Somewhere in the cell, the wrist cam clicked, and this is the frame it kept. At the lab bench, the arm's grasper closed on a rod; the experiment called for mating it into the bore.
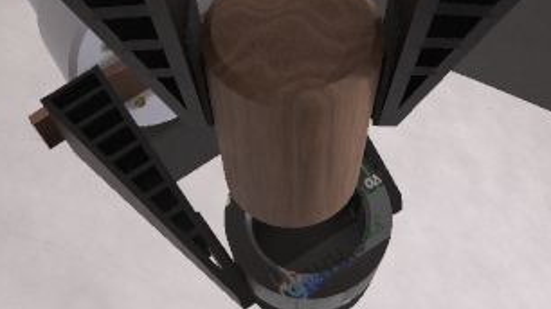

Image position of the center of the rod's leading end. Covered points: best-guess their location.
(291, 169)
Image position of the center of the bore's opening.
(308, 216)
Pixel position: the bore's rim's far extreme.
(310, 163)
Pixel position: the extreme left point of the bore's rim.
(250, 214)
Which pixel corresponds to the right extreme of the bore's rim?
(366, 218)
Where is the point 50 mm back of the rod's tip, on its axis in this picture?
(292, 38)
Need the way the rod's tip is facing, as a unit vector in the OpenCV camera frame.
[-0.01, 0.30, 0.95]
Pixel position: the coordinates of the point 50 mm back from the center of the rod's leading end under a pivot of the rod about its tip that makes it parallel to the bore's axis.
(291, 59)
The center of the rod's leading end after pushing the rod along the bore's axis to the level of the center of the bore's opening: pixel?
(291, 218)
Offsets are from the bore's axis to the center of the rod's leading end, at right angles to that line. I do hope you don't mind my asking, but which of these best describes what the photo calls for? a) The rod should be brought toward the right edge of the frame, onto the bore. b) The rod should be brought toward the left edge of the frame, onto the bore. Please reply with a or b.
a
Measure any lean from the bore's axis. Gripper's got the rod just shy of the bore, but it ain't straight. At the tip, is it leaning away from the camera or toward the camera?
Toward
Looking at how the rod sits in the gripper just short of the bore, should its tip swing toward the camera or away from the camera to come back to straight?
Its tip should swing 5° away from the camera.
